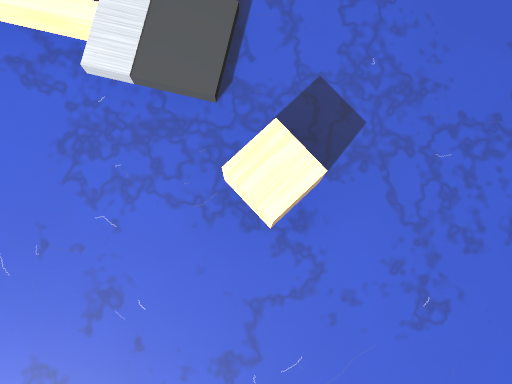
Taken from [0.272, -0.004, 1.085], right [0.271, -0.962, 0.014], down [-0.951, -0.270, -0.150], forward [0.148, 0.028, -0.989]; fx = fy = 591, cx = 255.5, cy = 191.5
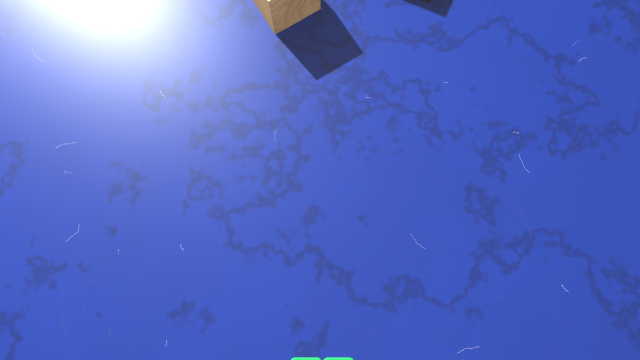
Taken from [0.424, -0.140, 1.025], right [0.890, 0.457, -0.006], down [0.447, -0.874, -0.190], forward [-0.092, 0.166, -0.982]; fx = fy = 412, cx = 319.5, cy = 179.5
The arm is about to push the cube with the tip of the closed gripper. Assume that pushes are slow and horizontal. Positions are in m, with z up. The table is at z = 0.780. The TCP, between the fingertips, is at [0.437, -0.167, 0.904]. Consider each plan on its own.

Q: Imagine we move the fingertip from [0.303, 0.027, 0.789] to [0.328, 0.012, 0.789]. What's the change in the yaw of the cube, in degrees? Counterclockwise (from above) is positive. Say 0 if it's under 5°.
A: -39

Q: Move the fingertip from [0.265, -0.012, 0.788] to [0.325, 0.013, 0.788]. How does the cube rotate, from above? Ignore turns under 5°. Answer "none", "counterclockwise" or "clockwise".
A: clockwise

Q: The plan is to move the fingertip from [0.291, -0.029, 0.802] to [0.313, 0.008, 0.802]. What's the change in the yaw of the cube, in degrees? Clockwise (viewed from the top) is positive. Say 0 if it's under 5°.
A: 47

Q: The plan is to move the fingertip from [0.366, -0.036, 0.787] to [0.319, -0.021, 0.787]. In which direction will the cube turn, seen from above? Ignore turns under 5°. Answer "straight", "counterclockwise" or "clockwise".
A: clockwise
